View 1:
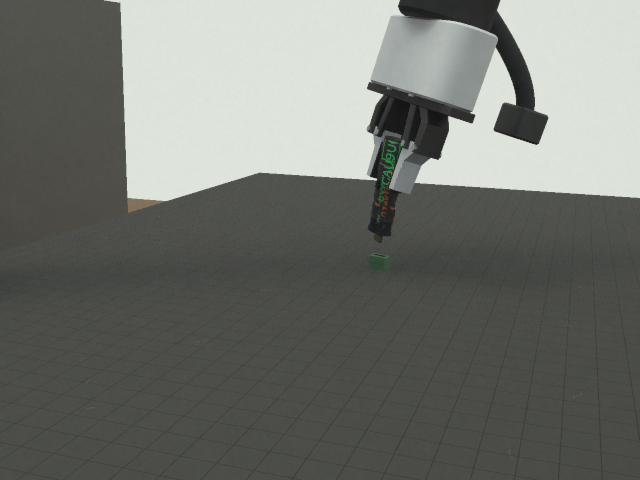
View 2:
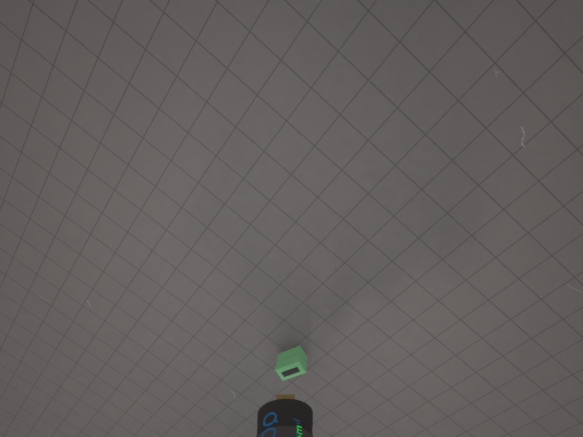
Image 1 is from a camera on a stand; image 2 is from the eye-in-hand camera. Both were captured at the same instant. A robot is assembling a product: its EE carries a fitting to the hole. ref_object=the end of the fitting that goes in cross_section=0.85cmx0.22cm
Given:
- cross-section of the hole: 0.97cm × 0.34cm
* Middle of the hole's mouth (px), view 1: (379, 255)
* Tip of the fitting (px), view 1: (377, 241)
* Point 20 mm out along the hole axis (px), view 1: (380, 229)
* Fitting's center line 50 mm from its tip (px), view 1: (389, 175)
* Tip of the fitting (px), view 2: (285, 396)
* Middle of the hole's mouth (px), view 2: (290, 372)
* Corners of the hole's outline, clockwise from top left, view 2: (280, 372), (297, 366), (300, 371), (284, 377)
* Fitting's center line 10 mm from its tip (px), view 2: (285, 420)
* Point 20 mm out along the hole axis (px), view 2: (285, 417)
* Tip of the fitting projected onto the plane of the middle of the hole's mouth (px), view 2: (288, 374)
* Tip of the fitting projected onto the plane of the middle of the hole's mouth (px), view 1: (377, 255)

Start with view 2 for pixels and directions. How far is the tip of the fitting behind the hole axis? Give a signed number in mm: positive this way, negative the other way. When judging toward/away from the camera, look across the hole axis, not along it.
+2

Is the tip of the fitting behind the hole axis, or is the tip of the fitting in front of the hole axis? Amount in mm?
Behind, 2 mm

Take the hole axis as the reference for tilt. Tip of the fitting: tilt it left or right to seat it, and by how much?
Right by 5°

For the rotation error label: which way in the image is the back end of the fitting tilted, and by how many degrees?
Right, 5°

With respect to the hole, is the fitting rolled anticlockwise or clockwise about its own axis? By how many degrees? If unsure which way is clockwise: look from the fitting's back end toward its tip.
Clockwise, 26°

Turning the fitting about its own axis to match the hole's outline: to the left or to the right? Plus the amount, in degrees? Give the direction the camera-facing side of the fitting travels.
Left, 26°

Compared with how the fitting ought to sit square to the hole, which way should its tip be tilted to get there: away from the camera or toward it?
Toward it

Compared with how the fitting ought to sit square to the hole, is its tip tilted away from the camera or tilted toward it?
Away from the camera
